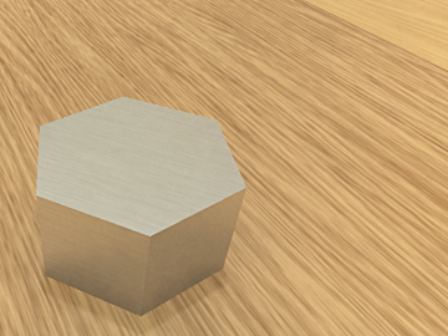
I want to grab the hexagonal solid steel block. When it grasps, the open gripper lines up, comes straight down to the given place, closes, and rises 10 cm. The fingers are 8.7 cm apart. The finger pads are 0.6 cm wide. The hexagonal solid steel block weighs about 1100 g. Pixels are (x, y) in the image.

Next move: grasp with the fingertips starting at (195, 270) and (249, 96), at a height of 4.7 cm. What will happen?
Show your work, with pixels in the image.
Way in: clear.
Between the pads: nothing. They close 0.7 cm short of it.
Answer: The fingers miss it, and close on air.
